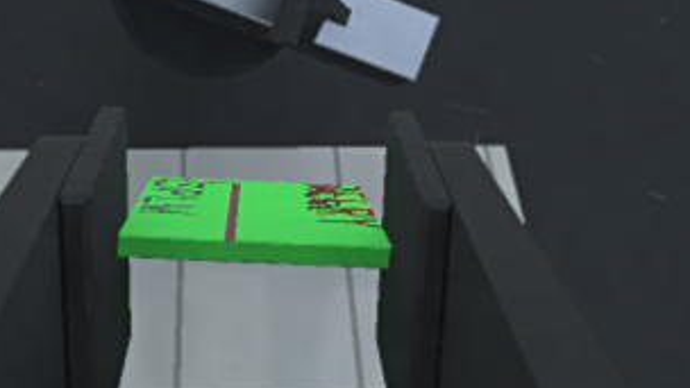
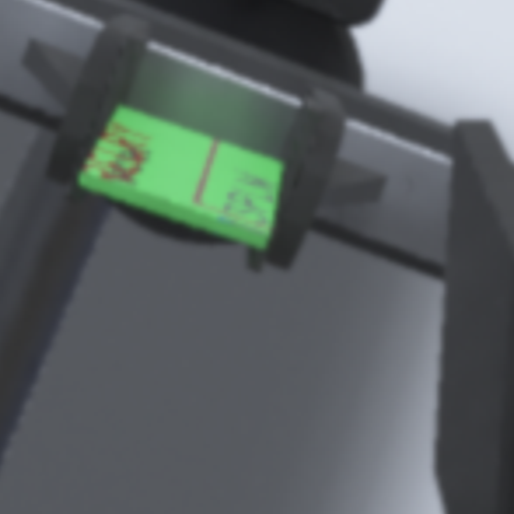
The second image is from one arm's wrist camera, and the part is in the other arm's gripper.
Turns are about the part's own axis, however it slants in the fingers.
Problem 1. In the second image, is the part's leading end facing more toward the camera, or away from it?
Toward

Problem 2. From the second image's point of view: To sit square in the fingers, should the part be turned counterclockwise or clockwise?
Clockwise
